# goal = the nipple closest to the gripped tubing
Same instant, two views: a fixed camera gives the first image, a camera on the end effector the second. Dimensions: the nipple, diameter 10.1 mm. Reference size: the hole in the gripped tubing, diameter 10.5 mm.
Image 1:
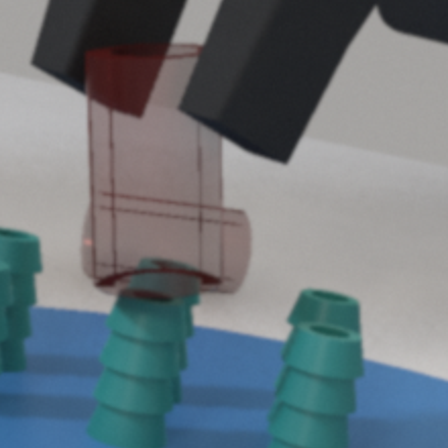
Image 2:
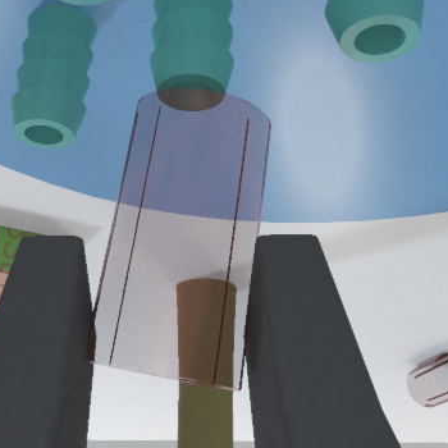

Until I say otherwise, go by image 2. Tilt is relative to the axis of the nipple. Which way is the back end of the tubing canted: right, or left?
It's canted left.
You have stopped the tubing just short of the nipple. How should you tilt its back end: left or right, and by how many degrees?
Right, 8°
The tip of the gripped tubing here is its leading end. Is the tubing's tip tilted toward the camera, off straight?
Yes.
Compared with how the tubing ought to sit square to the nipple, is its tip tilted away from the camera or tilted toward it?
Toward it
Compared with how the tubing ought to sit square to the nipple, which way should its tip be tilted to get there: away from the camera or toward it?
Away from the camera
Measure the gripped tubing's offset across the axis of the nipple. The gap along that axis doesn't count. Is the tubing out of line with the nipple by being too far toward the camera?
No
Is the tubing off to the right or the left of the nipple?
It's off to the right.
